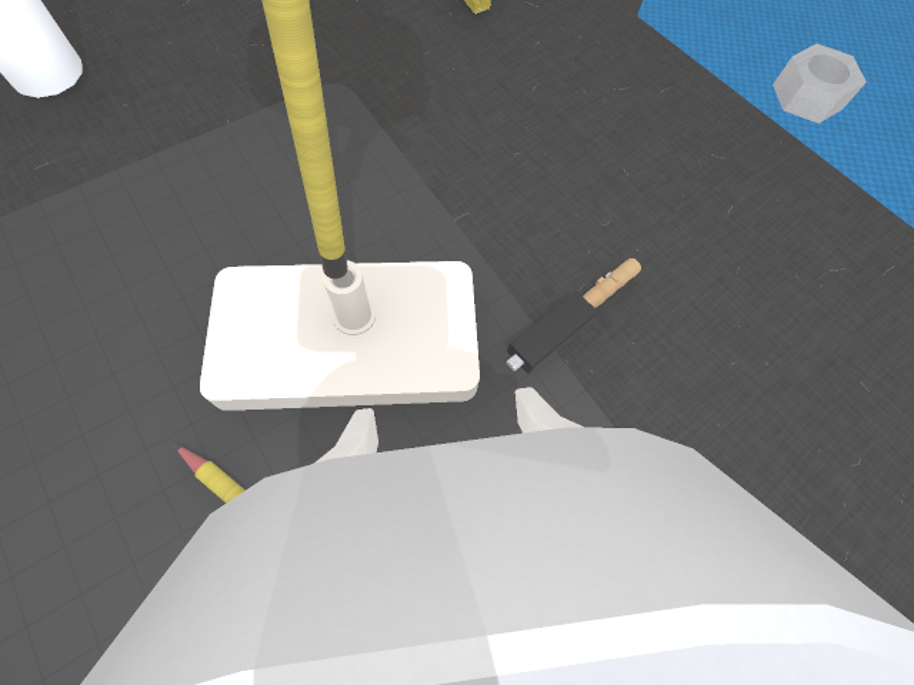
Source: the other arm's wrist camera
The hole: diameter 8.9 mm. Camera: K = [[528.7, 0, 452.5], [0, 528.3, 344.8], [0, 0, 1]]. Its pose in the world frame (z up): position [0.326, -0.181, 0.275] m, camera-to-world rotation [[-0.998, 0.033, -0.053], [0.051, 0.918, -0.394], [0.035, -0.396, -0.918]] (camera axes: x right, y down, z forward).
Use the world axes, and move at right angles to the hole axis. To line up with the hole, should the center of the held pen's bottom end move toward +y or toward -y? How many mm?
12.0 mm -y
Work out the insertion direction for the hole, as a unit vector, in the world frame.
[0.00, 0.00, -1.00]
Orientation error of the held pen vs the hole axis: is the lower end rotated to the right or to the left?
Left
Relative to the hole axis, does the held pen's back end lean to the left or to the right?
Right
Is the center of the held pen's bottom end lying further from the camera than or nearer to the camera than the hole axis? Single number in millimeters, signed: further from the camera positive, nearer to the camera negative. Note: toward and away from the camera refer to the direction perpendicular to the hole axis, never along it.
-12.0
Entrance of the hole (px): (342, 276)
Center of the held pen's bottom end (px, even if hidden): (335, 269)
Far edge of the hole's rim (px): (339, 267)
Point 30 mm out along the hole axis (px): (329, 232)
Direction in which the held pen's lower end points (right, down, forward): [-0.10, 0.40, 0.91]
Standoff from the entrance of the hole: 24.8 mm
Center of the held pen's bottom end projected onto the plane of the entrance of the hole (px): (346, 303)
